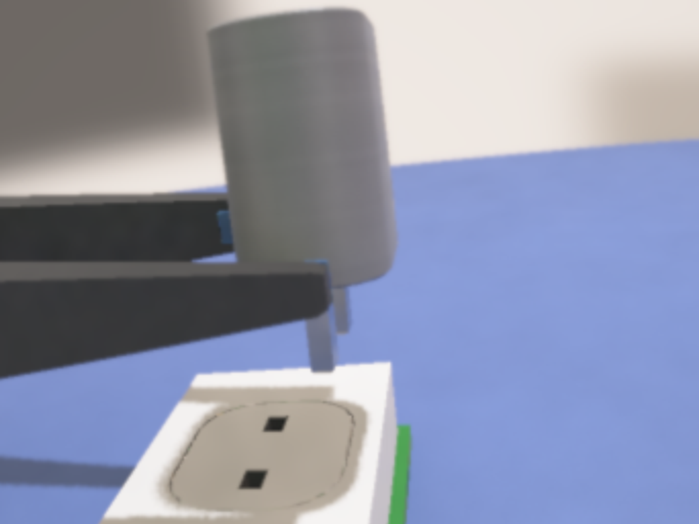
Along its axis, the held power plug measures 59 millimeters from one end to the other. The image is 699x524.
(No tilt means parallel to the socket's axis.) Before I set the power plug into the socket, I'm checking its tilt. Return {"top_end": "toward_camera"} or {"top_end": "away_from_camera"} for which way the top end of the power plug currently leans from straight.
{"top_end": "away_from_camera"}
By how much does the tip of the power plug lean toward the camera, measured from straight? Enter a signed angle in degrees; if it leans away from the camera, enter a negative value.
4.6°
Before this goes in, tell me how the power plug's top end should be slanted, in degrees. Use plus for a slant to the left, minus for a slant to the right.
+2.0°
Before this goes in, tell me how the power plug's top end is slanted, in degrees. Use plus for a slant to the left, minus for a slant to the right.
-2.0°
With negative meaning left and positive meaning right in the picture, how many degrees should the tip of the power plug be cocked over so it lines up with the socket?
2.0°
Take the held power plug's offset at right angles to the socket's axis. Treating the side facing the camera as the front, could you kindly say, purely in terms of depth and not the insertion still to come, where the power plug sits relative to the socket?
In front of it
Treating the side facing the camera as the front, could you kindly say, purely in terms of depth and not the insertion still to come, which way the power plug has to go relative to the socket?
Toward the back
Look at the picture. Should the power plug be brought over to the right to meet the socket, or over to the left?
left
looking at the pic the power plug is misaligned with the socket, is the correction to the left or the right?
to the left
